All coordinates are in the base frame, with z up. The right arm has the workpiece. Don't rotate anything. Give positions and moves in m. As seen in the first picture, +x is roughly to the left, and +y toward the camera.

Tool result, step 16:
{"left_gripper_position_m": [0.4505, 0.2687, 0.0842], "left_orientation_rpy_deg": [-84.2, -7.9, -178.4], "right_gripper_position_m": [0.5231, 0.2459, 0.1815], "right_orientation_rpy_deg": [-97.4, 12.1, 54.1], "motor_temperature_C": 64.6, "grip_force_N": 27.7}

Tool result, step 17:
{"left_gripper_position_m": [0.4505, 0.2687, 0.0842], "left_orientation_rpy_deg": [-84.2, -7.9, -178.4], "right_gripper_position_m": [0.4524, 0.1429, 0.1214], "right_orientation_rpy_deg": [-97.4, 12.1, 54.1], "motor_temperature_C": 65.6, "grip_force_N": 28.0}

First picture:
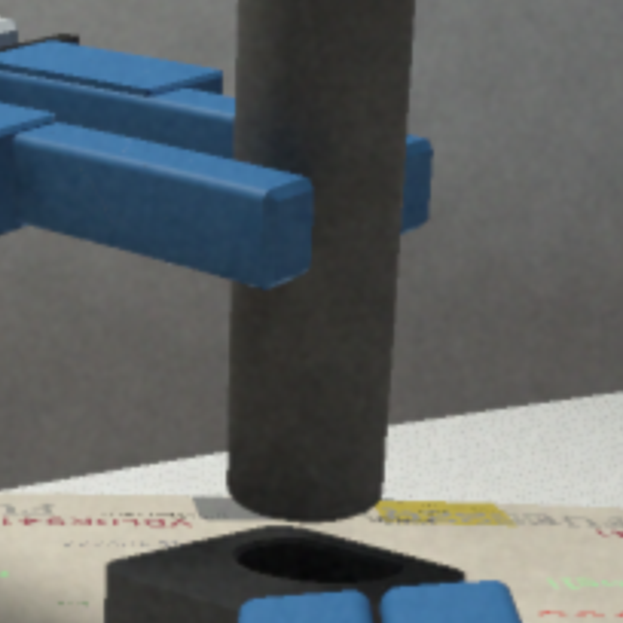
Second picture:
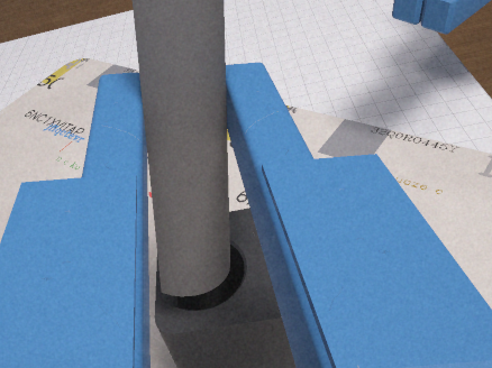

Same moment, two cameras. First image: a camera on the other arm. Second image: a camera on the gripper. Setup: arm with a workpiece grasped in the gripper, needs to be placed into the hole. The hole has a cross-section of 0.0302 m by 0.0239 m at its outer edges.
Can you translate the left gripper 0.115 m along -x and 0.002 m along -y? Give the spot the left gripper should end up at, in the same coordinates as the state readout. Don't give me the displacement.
[0.3355, 0.2667, 0.0842]
